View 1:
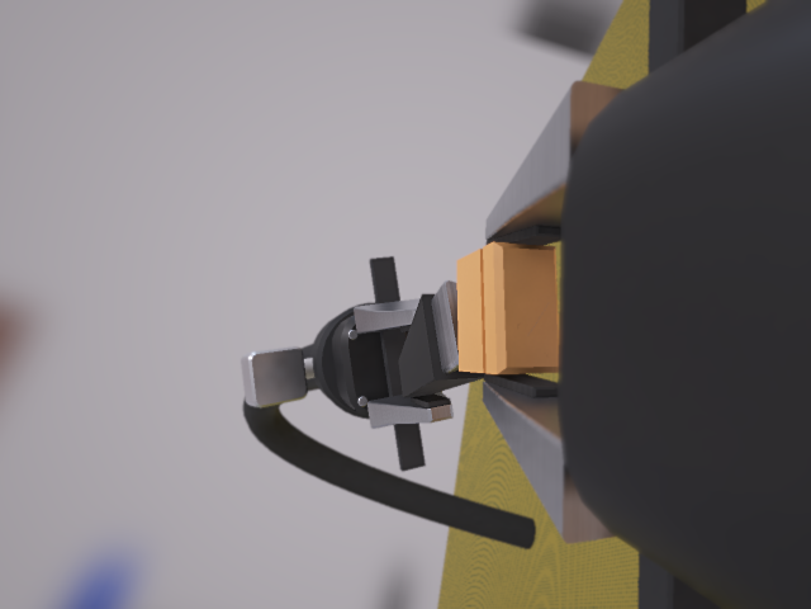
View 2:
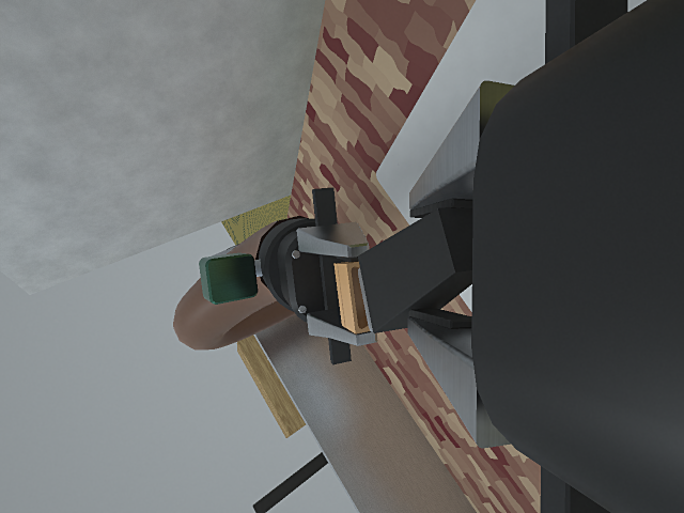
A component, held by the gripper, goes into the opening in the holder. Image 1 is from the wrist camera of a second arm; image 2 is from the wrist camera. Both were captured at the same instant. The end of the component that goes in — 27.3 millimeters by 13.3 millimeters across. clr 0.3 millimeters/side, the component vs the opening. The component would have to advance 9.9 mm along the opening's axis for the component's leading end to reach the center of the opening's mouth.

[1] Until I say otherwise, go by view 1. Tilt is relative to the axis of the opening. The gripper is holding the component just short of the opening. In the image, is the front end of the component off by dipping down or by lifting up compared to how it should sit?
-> up
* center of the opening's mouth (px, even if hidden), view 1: (485, 315)
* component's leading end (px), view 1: (470, 318)
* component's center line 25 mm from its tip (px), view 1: (444, 344)
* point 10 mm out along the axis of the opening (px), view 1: (470, 318)
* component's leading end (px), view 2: (377, 298)
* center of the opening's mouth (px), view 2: (369, 296)
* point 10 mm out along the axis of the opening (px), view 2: (377, 298)
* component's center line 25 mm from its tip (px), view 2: (399, 283)
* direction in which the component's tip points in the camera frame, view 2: [-0.24, 0.31, 0.92]
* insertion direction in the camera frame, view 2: [-0.27, 0.00, 0.96]
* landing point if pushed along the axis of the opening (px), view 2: (369, 296)
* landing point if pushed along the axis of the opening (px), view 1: (485, 315)
